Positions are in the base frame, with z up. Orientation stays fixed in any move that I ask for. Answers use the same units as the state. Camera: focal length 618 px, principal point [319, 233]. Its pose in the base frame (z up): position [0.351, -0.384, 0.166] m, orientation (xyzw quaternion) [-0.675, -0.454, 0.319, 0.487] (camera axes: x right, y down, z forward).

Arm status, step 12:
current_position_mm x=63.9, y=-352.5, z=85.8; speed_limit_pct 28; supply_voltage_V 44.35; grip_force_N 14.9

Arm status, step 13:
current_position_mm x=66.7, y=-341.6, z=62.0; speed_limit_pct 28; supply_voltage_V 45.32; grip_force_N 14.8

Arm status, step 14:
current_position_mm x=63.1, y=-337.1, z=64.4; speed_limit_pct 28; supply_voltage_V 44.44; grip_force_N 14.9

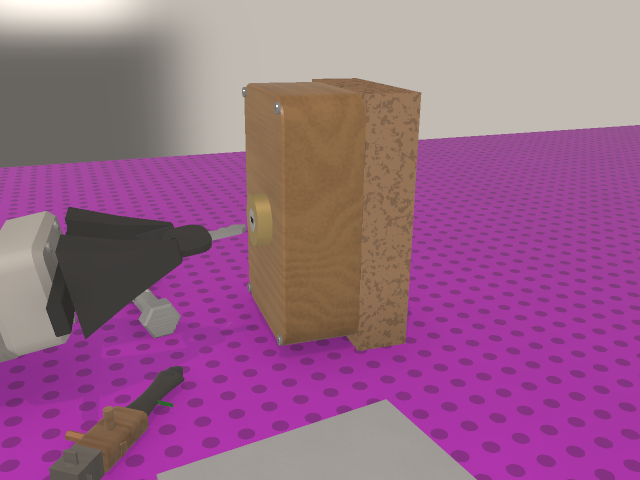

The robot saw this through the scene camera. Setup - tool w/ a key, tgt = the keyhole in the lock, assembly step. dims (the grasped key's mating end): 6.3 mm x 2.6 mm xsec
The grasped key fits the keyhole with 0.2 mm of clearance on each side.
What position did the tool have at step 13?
x=66.7, y=-341.6, z=62.0

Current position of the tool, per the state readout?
x=63.1, y=-337.1, z=64.4
